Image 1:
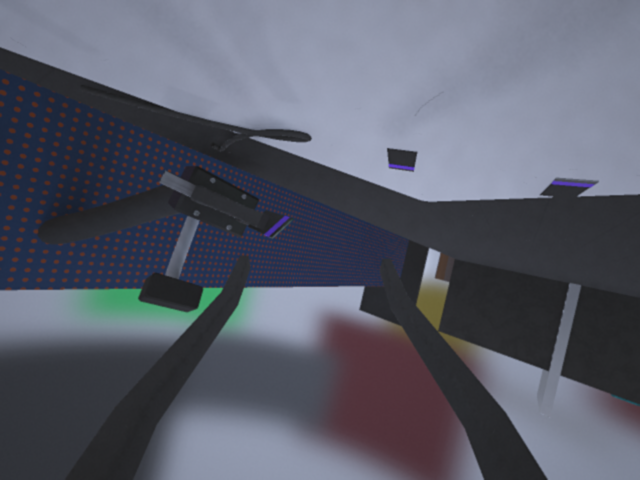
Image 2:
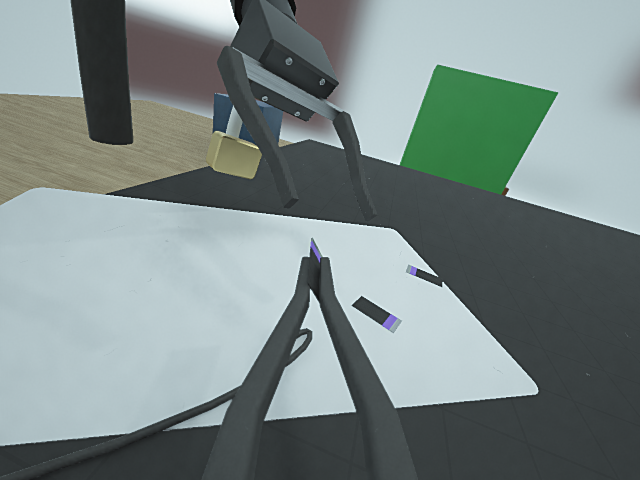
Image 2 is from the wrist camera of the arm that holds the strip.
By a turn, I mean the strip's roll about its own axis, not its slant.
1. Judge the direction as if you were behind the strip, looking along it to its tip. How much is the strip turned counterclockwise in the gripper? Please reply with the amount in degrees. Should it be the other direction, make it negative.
25

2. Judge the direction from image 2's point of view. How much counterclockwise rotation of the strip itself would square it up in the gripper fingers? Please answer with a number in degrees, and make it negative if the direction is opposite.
-25

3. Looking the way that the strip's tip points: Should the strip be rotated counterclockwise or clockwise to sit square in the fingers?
Clockwise
